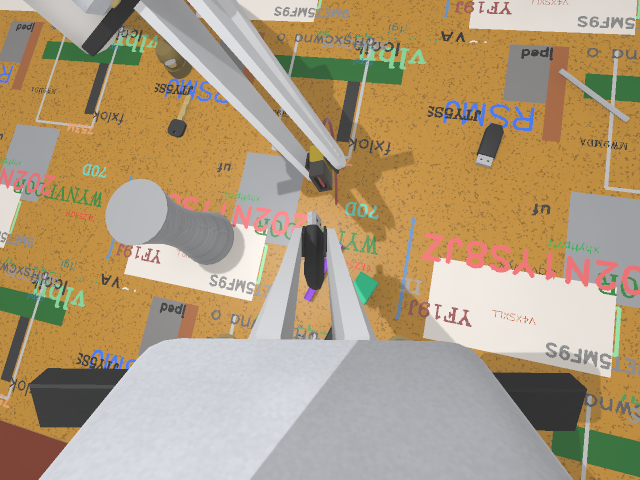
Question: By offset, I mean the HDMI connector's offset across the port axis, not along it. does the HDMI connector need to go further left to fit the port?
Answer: no
